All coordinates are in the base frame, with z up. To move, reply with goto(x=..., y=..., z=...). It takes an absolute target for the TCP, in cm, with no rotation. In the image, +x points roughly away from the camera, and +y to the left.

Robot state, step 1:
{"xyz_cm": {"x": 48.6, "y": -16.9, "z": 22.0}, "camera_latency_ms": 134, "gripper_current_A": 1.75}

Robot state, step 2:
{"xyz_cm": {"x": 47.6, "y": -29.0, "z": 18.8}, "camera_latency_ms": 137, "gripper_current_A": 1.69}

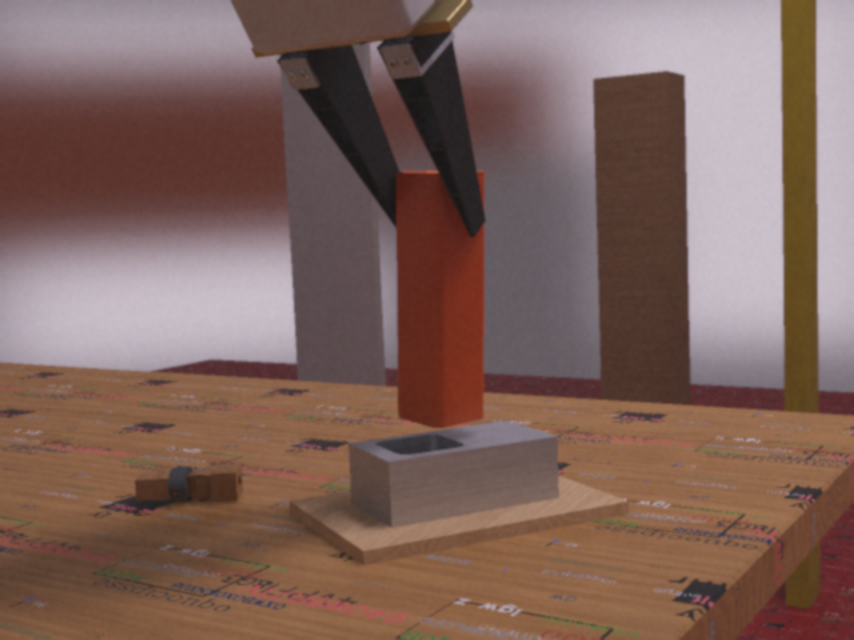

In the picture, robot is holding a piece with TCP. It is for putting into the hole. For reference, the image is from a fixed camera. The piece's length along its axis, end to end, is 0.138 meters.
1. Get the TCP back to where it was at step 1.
goto(x=48.6, y=-16.9, z=22.0)
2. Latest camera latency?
137 ms
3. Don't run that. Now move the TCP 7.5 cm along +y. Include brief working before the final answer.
Now at {"x": 47.6, "y": -29.0, "z": 18.8}
Move by {"x": 0.0, "y": 7.5, "z": 0.0}
x: 47.6 + 0.0 = 47.6
y: -29.0 + 7.5 = -21.5
z: 18.8 + 0.0 = 18.8
So: goto(x=47.6, y=-21.5, z=18.8)
